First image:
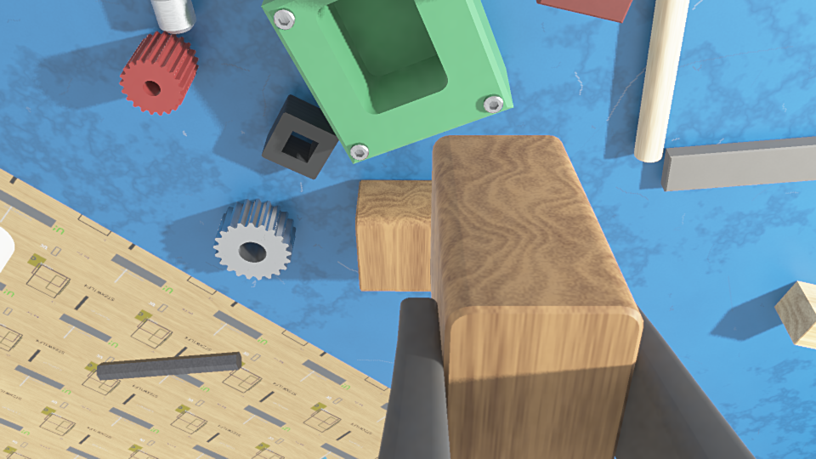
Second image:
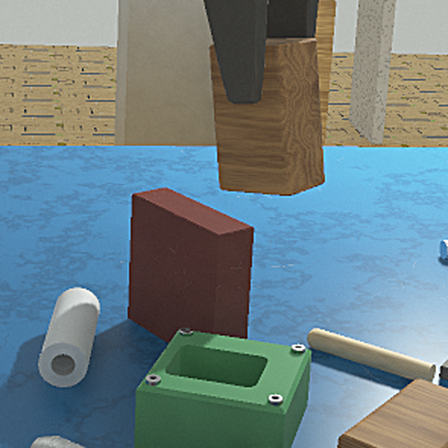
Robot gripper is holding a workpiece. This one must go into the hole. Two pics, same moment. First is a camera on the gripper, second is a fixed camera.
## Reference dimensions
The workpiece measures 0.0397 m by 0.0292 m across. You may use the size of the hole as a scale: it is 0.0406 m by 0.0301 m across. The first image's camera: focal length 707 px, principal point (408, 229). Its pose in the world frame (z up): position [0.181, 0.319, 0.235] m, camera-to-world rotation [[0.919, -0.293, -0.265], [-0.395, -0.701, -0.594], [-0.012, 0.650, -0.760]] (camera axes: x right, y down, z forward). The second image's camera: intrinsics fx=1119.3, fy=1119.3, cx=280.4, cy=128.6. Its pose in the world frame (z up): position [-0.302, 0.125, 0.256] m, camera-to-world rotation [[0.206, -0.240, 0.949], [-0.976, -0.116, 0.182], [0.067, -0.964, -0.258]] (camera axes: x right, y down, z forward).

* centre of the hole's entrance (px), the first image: (384, 50)
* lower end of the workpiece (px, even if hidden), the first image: (493, 211)
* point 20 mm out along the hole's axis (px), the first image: (381, 81)
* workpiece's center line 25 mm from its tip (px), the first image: (505, 271)
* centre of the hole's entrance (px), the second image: (217, 365)
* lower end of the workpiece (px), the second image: (272, 186)
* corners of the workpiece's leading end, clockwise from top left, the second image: (218, 190), (255, 177), (325, 183), (290, 196)
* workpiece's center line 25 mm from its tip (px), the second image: (268, 130)
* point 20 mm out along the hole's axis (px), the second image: (219, 323)
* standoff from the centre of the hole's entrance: 76.3 mm
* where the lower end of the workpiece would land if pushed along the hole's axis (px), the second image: (261, 346)
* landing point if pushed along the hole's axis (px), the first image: (474, 60)
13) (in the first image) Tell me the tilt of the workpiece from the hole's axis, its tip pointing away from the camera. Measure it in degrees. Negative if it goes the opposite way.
10
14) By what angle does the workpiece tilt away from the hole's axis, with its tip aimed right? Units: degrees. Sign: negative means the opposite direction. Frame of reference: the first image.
-1
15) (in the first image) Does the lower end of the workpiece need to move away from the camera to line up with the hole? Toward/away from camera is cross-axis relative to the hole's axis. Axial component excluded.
no
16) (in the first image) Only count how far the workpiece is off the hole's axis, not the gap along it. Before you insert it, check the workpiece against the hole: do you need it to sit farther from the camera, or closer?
Closer
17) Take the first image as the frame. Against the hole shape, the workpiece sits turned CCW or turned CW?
CW
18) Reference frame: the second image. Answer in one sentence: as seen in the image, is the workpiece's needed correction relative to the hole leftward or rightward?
Its needed correction is leftward.
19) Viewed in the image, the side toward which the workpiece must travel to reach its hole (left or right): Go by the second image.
Left
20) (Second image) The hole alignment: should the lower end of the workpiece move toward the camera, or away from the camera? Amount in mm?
21.4 mm toward
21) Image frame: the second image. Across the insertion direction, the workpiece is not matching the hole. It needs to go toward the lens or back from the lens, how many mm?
Toward the lens, 21.4 mm.
